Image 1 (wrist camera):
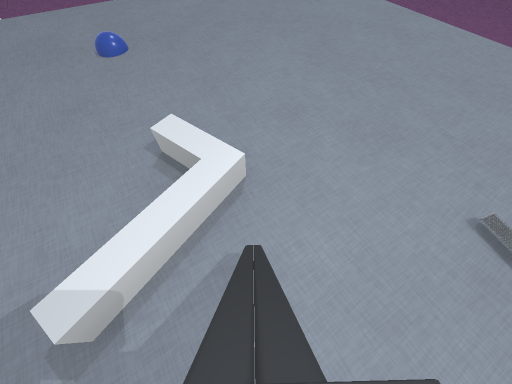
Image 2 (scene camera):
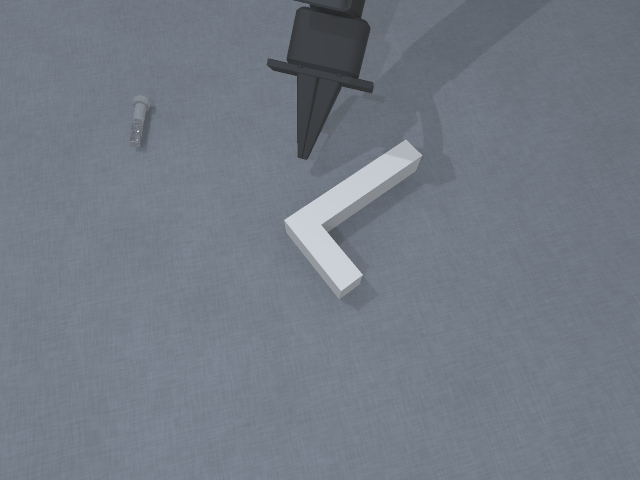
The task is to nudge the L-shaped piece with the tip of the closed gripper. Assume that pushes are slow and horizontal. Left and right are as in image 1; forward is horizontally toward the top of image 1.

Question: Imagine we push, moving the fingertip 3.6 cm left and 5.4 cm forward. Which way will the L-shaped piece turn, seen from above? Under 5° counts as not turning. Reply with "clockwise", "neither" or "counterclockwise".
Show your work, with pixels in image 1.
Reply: The push goes from (253, 247) to (202, 171).
In image 1, it goes mostly up.
The center of mass is at (175, 198). Projected to the push's height, it's at (172, 193).
The push's line passes right of the center of mass.
Pushing up, right of the center of mass, turns it counterclockwise.
Answer: counterclockwise
